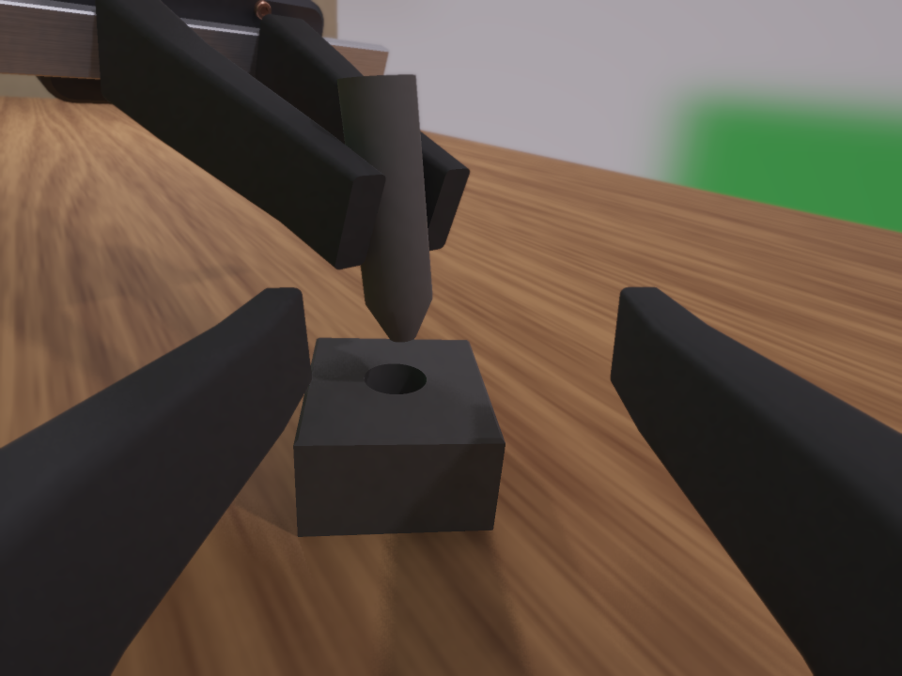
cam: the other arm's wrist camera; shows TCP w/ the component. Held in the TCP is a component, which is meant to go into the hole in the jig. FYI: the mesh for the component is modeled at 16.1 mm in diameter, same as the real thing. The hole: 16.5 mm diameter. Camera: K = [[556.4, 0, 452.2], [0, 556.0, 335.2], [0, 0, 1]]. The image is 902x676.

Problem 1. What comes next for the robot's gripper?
Tilt the component's top 7.7° right and 2.2° closer to the camera, pivoting on its tip. Shift the component 1.4 mm left and 5.9 mm farther from the camera. Then slide it straight in.
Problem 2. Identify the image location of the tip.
[402, 336]
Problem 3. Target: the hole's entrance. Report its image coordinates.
[395, 378]
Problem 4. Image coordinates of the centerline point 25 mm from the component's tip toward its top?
[392, 235]
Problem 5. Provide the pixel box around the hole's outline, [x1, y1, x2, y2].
[364, 363, 426, 394]
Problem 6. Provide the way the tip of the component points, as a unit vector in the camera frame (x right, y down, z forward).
[0.06, 0.92, 0.39]
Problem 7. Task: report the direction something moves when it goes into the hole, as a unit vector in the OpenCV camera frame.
[-0.08, 0.91, 0.42]
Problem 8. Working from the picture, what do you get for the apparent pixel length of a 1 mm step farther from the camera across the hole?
1.9
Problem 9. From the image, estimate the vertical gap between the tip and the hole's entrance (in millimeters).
14.9
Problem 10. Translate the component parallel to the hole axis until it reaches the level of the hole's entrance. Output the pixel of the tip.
[400, 389]
